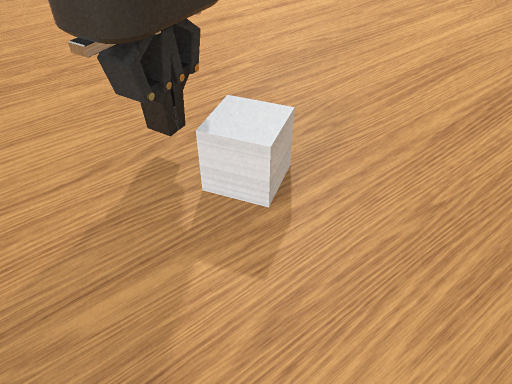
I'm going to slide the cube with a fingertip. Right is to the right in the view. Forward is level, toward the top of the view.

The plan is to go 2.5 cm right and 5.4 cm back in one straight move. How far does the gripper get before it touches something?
About 3.7 cm
